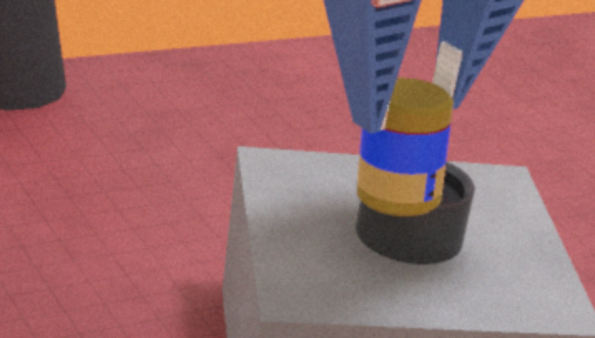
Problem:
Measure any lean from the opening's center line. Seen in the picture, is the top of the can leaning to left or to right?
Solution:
left

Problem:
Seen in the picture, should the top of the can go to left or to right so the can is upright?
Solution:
right

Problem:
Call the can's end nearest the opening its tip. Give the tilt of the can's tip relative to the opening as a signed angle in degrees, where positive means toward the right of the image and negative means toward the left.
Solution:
+4°

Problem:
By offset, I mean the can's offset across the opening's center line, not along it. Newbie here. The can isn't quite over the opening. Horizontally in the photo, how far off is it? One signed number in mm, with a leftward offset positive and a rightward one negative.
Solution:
+7 mm

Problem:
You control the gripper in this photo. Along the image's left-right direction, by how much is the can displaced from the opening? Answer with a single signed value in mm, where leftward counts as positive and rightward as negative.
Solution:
+7 mm

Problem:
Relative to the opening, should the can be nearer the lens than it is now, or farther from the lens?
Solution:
Farther

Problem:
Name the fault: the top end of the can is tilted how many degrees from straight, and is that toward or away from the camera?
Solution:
3 degrees away from the camera
